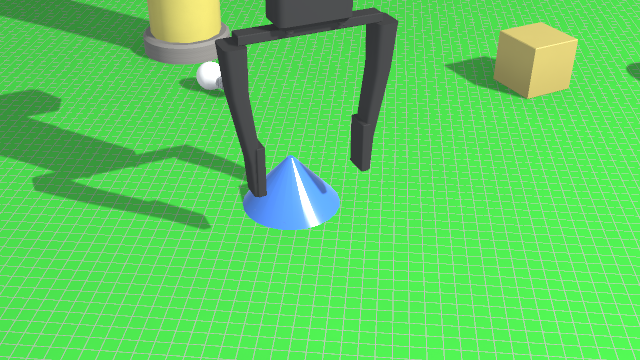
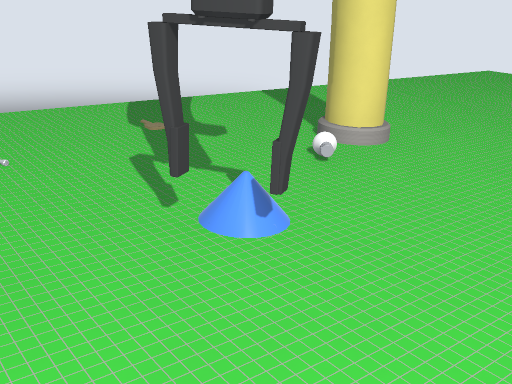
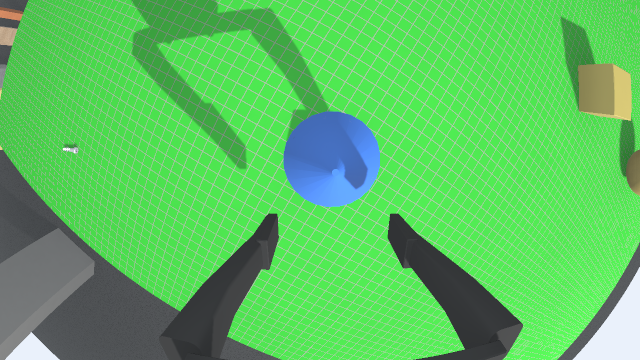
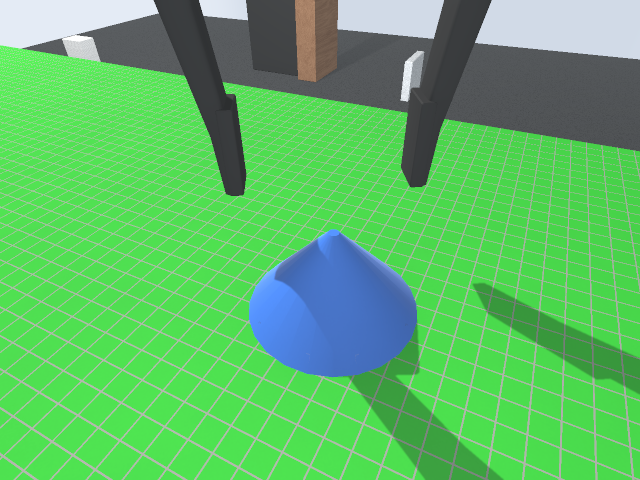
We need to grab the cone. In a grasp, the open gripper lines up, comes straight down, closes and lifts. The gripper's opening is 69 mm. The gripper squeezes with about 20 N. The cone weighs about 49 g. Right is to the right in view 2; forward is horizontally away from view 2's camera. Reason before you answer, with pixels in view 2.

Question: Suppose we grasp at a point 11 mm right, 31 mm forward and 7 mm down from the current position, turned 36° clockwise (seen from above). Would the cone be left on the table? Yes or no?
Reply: Open fingertips: (221, 166) and (268, 192)
Their height above the table: 33 mm
Way in: clear.
The fingers overlap it by 5 mm from their tips.
They meet a corner or a slope.
That's too steep for friction to hold.
Answer: Yes
